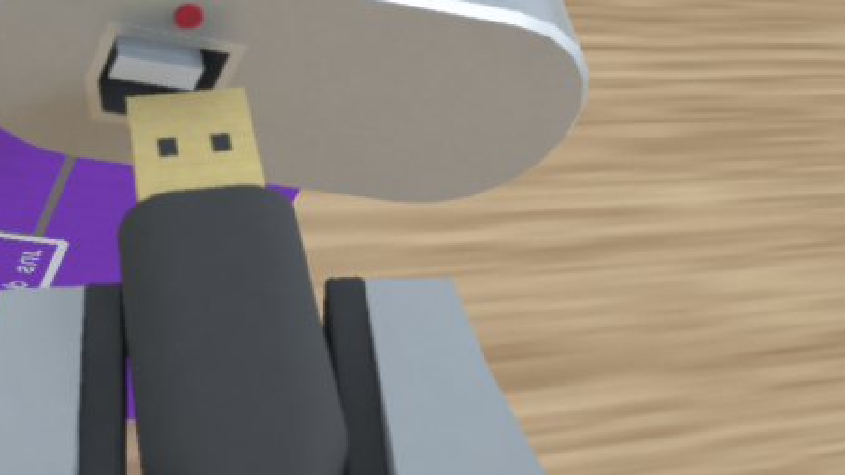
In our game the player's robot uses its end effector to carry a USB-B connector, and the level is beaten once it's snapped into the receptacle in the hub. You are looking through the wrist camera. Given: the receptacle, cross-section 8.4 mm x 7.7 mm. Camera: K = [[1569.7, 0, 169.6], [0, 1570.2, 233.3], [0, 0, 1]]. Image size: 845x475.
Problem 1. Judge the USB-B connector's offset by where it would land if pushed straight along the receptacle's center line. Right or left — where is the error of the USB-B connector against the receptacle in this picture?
Right
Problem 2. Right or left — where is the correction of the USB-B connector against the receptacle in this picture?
Left
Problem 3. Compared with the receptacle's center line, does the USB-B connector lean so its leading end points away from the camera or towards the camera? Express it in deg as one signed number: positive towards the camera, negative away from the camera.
-7.5
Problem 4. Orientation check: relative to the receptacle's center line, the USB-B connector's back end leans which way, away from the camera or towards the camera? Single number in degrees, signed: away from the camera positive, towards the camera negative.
-7.5
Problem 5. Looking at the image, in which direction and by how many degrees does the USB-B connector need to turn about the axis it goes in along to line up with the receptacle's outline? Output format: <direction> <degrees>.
clockwise 20.0
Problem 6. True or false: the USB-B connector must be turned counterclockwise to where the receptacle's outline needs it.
False
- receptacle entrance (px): (157, 81)
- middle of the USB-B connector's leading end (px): (186, 130)
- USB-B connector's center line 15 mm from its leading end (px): (212, 286)
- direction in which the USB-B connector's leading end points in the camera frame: [-0.10, -0.69, 0.71]
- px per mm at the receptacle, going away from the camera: 9.7
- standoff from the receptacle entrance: 4.7 mm
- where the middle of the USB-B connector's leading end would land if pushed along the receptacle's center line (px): (178, 81)
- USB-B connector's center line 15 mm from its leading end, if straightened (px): (212, 305)
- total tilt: 7.5 degrees
